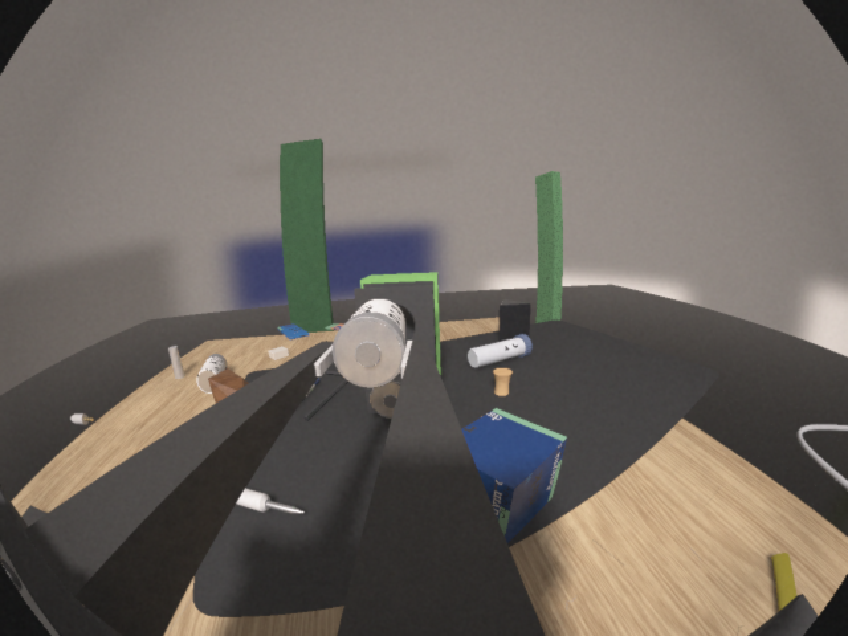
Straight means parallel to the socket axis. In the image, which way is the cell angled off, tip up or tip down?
Tip down

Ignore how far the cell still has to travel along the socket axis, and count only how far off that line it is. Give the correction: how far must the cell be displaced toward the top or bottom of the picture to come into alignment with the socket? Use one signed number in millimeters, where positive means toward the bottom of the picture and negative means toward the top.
+11 mm

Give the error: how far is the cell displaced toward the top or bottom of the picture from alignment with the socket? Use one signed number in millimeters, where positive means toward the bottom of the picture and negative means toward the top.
-11 mm

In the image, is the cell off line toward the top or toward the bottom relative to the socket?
Toward the top

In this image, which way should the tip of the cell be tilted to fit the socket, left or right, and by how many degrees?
Right, 6 degrees
